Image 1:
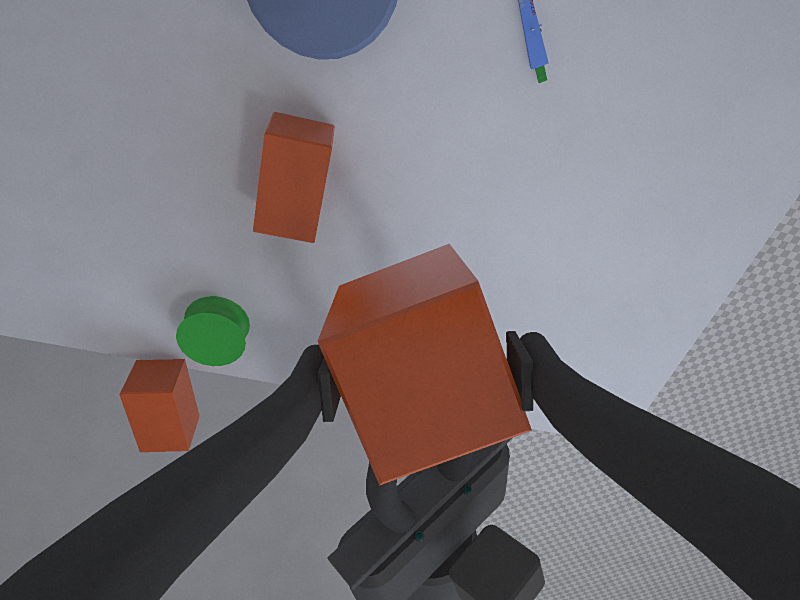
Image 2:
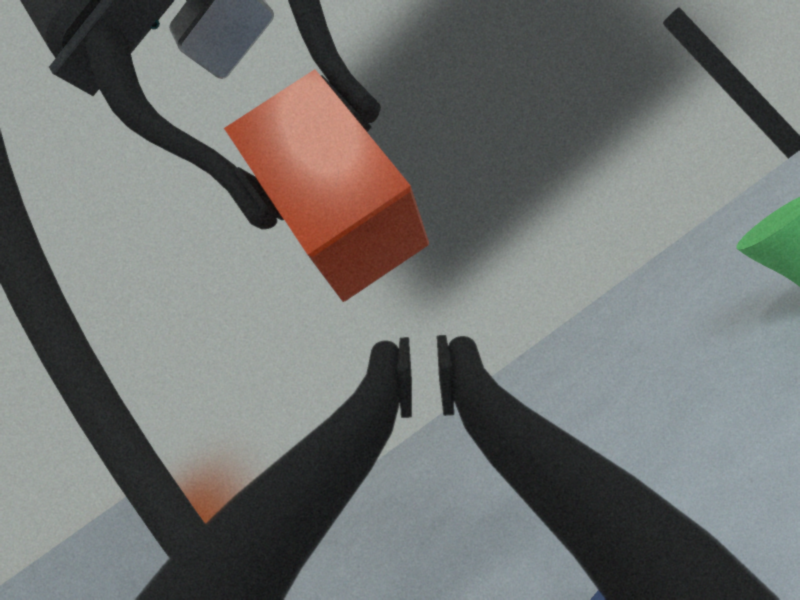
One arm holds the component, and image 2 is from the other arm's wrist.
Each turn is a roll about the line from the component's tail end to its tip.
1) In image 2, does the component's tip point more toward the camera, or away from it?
toward
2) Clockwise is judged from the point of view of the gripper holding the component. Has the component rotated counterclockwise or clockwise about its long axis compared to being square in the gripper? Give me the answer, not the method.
counterclockwise
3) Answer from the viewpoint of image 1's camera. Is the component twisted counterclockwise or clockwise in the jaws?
counterclockwise
